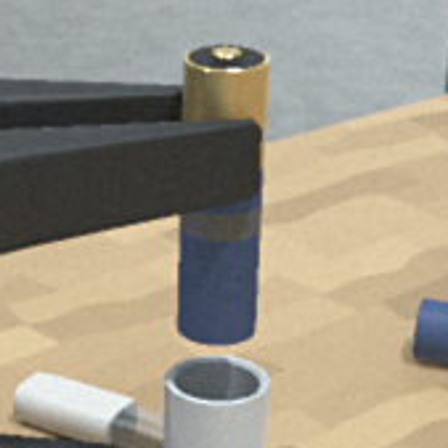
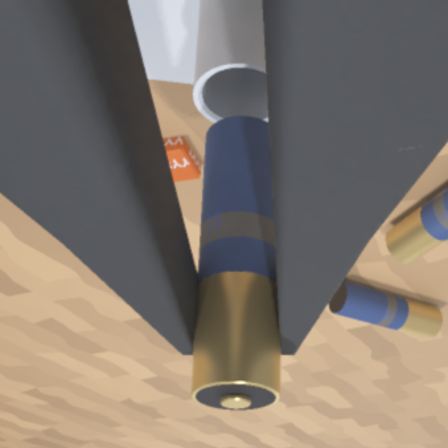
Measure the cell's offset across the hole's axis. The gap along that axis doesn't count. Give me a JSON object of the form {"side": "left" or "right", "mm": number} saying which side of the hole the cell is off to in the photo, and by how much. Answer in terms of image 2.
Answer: {"side": "right", "mm": 0.7}
